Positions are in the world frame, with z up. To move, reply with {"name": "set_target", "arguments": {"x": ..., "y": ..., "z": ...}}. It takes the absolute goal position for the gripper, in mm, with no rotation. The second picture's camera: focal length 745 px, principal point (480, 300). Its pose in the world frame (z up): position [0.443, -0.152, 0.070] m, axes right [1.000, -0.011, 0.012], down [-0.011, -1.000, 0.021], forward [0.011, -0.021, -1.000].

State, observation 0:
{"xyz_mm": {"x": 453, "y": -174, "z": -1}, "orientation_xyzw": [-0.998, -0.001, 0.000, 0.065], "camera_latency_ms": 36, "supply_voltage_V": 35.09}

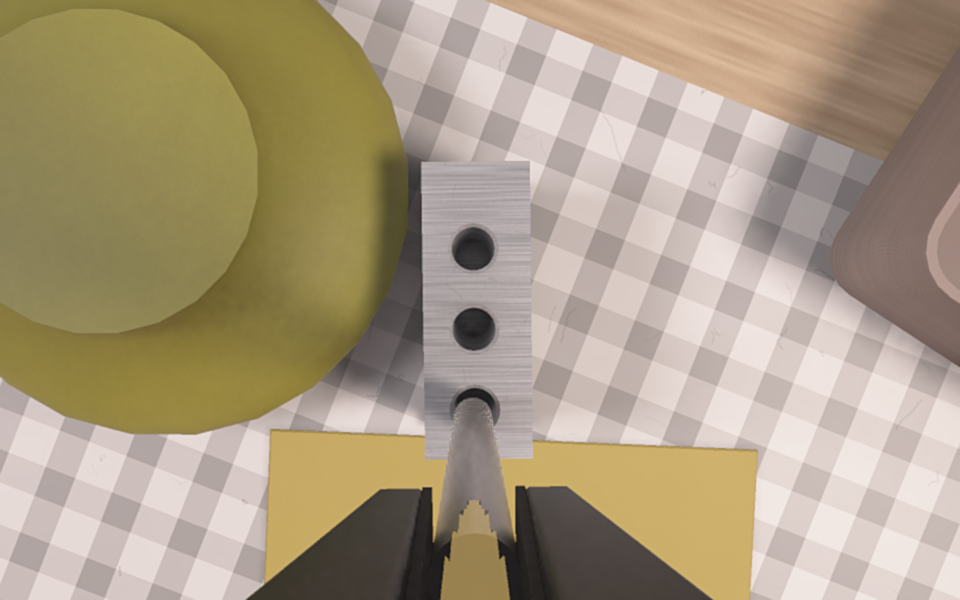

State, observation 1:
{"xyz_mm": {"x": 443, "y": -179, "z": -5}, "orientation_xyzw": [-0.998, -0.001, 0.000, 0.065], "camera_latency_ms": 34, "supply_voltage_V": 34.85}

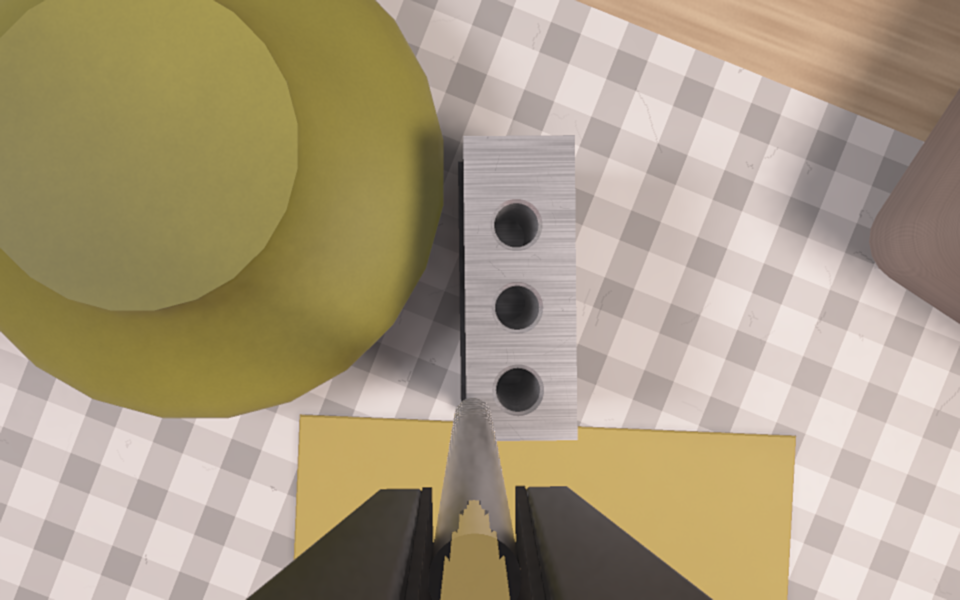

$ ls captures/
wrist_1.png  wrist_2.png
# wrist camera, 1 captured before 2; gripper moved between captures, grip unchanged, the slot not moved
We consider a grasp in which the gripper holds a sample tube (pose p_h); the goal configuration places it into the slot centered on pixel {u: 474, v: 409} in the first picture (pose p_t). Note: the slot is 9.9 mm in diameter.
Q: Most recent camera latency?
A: 34 ms
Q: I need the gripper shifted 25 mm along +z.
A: {"name": "set_target", "arguments": {"x": 443, "y": -179, "z": 20}}
